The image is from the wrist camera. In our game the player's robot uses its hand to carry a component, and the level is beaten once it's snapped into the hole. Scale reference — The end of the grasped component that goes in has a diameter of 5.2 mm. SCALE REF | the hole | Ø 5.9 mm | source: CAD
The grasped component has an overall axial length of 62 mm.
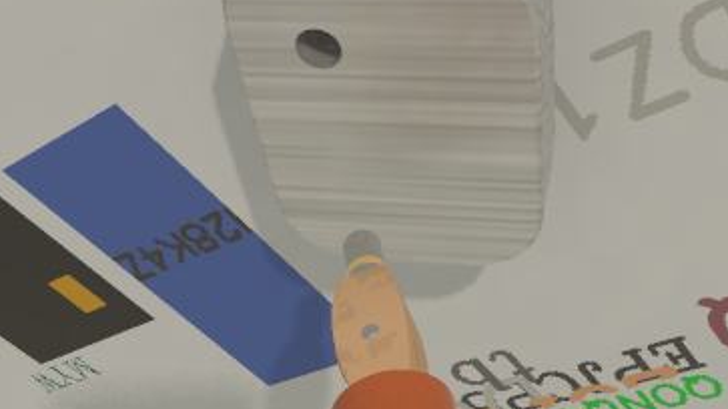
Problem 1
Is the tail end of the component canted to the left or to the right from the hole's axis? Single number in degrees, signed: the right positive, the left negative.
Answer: 15
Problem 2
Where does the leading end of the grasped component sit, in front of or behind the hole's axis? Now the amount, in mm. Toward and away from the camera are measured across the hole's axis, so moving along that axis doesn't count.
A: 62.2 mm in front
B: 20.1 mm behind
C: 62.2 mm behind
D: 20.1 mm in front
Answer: B
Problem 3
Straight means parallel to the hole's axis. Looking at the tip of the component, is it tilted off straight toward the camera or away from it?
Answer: Away
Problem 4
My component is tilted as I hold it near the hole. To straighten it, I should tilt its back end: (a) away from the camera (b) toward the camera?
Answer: a
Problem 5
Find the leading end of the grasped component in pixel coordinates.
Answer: (361, 244)
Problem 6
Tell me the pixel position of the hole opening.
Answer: (318, 49)
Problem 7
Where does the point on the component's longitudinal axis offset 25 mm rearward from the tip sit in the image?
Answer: (385, 375)
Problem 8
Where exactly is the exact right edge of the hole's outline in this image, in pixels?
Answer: (341, 57)
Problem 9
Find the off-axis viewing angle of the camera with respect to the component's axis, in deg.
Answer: 39°
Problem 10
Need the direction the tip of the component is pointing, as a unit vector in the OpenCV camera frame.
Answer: [-0.15, -0.71, 0.69]
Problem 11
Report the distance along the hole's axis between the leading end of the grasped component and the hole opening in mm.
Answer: 10.5 mm
